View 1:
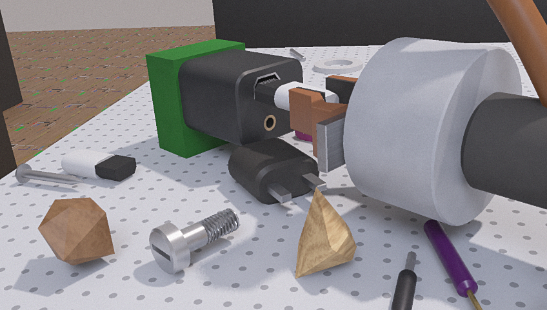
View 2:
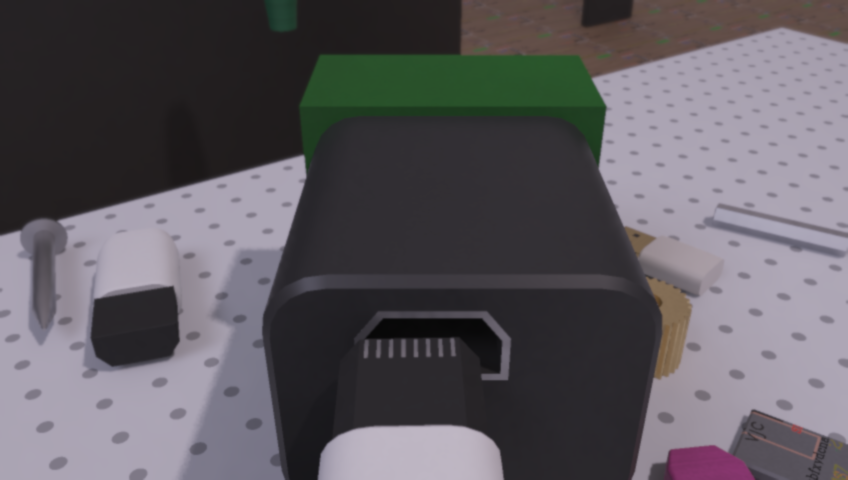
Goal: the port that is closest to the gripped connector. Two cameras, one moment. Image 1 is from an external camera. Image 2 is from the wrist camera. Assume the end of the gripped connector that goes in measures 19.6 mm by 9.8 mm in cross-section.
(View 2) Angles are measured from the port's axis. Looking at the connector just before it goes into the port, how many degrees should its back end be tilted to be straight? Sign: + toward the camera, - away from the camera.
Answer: +3°

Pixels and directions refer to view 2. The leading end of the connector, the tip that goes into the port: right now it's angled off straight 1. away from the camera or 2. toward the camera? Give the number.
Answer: 2

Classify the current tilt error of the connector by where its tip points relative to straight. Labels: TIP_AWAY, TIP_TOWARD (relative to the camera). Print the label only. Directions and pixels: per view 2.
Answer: TIP_TOWARD

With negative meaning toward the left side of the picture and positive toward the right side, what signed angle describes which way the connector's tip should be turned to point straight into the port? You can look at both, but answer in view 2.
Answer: +2°

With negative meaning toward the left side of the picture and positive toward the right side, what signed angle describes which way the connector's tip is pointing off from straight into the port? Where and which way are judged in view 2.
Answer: -2°

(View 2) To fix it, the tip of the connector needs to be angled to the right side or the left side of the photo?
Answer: It needs to be angled to the right side.

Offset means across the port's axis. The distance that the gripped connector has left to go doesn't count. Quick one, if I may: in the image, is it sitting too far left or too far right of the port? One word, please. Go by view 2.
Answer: left

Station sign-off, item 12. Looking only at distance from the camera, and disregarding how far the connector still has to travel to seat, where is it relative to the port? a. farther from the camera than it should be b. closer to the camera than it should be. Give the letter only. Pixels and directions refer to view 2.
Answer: a

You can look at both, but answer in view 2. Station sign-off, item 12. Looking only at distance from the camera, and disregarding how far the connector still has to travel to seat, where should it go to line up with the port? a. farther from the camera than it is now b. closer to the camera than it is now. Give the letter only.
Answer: b
